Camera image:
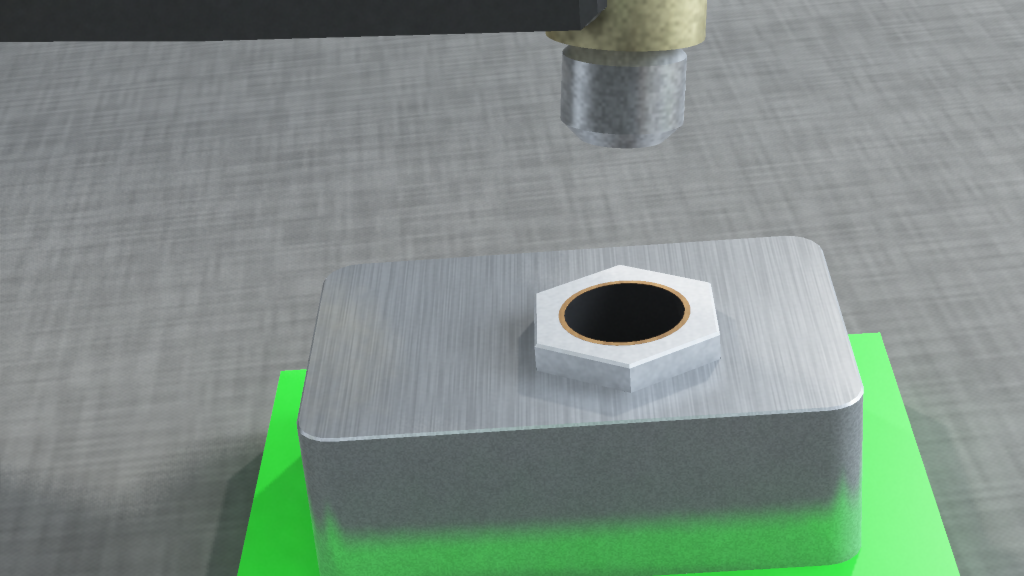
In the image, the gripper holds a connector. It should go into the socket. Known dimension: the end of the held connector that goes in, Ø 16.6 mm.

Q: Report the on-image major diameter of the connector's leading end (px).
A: 85
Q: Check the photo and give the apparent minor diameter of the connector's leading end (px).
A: 21
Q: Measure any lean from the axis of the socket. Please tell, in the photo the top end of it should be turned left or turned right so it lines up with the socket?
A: left
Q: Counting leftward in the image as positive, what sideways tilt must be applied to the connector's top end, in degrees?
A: 5°
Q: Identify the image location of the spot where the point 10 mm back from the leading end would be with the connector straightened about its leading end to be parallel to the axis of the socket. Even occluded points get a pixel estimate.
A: (617, 68)
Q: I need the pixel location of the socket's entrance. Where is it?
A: (624, 312)
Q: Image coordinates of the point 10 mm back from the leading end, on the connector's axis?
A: (624, 64)
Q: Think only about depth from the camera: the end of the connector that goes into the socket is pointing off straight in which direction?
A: Toward the camera
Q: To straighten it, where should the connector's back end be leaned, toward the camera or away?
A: It should be leaned toward the camera.
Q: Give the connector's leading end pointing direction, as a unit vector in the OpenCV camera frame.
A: [-0.02, 0.95, 0.32]
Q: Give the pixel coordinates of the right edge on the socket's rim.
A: (684, 308)
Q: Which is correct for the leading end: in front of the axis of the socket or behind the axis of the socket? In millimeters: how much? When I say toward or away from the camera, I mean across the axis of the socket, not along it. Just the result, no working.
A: 0.9 mm in front
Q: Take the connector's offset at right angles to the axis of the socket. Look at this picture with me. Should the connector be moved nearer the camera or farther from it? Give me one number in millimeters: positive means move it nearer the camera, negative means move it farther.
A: -0.9 mm
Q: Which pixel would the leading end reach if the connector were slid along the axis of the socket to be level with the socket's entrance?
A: (630, 314)
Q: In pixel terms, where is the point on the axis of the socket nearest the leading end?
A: (614, 135)
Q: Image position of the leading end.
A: (621, 137)
